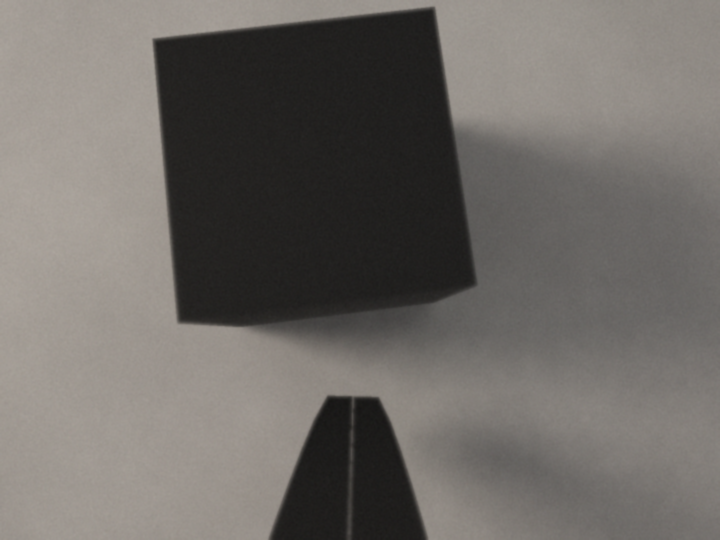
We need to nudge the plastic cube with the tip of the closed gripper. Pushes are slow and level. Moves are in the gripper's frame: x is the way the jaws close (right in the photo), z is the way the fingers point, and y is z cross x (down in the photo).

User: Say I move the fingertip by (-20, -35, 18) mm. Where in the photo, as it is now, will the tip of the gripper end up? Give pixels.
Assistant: (273, 242)

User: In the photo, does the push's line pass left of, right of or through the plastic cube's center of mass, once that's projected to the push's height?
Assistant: Left of it

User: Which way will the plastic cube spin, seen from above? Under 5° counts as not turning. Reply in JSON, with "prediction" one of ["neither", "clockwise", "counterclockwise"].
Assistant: {"prediction": "clockwise"}

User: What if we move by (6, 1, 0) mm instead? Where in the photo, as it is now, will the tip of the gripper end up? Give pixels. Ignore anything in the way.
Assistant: (376, 419)

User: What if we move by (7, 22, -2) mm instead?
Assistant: (377, 497)

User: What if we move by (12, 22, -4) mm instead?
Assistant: (402, 506)

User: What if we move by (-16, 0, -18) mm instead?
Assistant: (269, 467)
